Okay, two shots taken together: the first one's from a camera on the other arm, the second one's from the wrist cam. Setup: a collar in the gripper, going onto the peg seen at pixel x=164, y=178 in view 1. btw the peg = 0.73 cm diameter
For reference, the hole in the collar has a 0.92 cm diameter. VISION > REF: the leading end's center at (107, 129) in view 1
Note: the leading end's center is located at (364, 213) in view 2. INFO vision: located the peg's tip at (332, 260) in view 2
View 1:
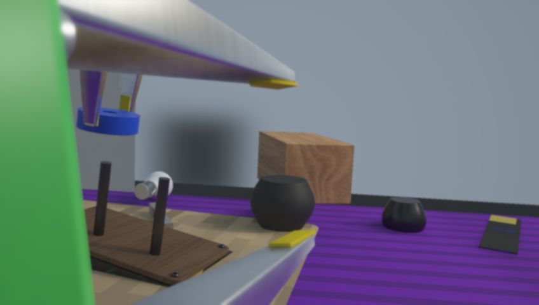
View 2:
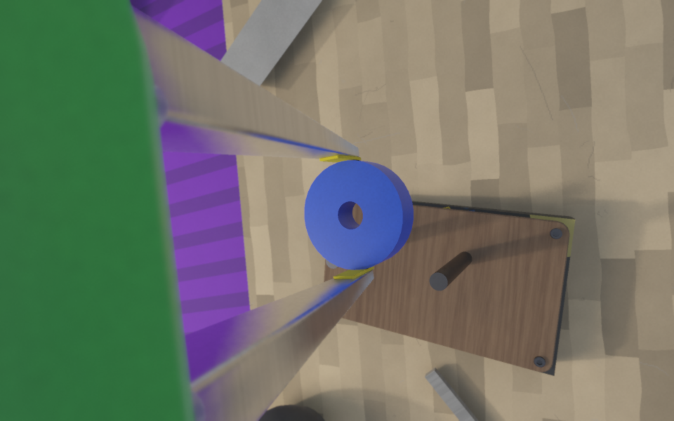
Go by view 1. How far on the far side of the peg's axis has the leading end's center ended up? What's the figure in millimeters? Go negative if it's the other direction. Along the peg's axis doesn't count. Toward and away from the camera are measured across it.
-5.8

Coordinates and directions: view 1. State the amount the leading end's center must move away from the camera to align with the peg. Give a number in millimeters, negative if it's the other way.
5.8

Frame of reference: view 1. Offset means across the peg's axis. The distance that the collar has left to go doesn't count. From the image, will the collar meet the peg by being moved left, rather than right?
No

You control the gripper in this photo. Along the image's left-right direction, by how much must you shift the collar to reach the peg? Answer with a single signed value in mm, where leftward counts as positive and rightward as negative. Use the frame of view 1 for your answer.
-37.5 mm

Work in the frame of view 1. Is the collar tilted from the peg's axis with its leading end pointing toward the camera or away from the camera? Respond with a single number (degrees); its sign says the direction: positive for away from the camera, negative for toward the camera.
0

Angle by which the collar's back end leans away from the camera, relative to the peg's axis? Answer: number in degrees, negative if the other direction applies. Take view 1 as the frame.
0
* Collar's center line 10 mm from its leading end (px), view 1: (109, 113)
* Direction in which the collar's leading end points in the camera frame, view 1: [-0.16, 0.97, 0.16]
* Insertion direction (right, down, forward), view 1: [-0.16, 0.97, 0.16]
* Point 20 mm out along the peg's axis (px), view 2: (308, 269)
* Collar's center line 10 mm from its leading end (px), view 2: (351, 215)
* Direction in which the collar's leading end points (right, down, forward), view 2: [0.48, -0.06, 0.88]
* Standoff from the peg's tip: 28.6 mm
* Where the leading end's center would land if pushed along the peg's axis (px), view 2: (393, 207)
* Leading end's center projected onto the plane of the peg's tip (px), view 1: (103, 175)

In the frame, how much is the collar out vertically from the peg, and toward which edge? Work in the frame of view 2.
14.5 mm, toward the top edge

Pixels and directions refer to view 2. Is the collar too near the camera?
Yes

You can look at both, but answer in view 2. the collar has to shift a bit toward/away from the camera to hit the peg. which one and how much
away, 35.1 mm
